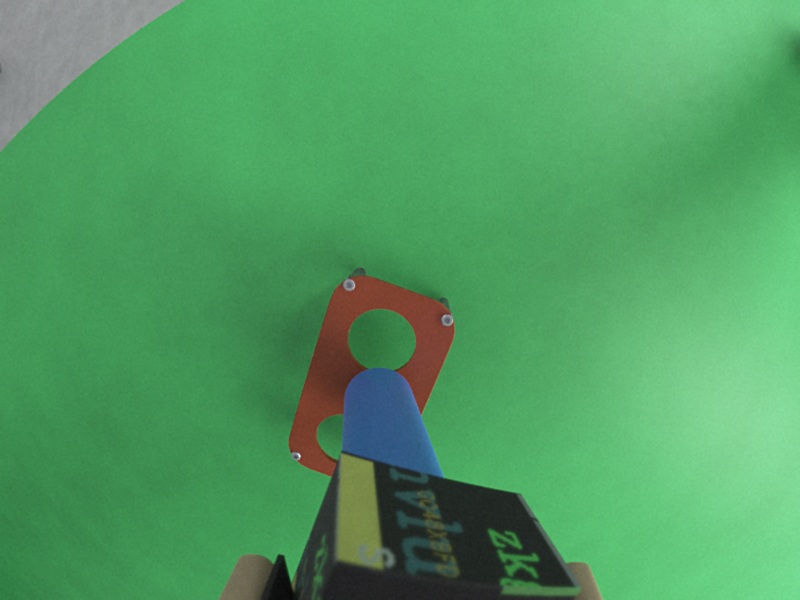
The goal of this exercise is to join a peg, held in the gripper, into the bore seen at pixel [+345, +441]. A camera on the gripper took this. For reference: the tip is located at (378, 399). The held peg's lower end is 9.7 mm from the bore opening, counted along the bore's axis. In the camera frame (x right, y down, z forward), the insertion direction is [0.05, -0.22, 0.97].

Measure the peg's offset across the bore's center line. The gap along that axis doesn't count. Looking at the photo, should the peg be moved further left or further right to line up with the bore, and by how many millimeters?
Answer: Further left, 8.6 mm
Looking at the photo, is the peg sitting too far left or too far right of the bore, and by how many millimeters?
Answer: Too far right, 8.6 mm
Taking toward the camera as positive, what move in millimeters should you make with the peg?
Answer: -29.7 mm
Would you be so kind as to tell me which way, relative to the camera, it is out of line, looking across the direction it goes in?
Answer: Toward the camera
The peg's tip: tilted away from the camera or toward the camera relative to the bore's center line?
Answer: away
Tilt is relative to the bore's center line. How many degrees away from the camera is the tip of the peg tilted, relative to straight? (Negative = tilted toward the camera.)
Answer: 6.6°
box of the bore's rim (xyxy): [315, 414, 376, 465]
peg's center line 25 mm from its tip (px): (382, 427)
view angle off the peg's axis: 22.4°
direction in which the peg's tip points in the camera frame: [-0.10, -0.14, 0.98]
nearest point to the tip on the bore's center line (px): (341, 453)
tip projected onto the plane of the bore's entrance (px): (380, 389)
